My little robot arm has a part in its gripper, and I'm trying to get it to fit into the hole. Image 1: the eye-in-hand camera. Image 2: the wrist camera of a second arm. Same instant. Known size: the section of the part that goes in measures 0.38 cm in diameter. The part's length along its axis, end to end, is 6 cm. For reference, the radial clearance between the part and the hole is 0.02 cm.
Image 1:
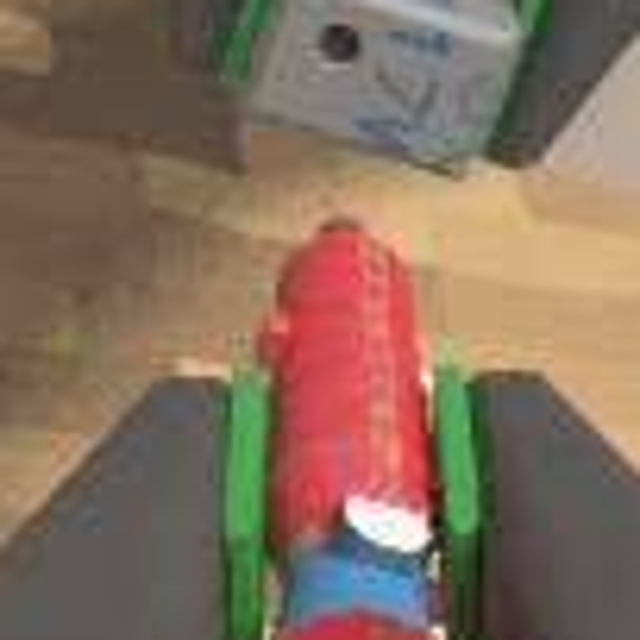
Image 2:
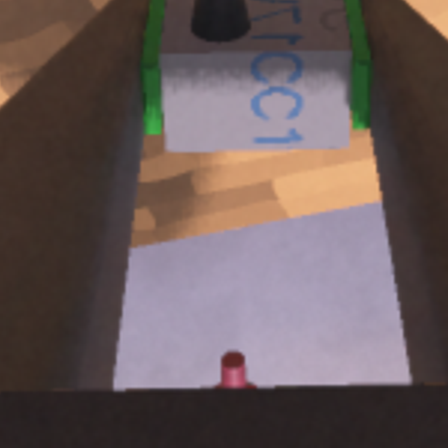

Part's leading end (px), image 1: (343, 237)
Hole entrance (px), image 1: (339, 46)
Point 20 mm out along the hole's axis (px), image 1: (341, 124)
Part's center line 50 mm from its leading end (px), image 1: (351, 600)
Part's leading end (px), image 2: (233, 359)
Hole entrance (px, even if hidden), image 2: (224, 128)
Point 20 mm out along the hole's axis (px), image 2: (228, 242)
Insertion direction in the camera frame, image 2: [-0.02, -0.87, -0.49]
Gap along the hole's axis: 4.4 cm
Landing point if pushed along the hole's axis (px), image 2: (224, 128)
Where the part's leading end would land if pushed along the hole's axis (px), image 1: (339, 46)
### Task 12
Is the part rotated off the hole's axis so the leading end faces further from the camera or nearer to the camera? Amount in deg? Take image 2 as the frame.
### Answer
Can't tell exactly from this view: probably between 8 degrees nearer and 21 degrees further. I'd look again from closer, or from another side.
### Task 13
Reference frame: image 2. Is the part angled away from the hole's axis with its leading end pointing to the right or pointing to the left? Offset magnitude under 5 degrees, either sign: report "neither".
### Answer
neither
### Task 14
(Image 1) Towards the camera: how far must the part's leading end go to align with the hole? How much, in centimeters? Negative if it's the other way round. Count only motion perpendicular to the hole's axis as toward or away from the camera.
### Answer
0.0
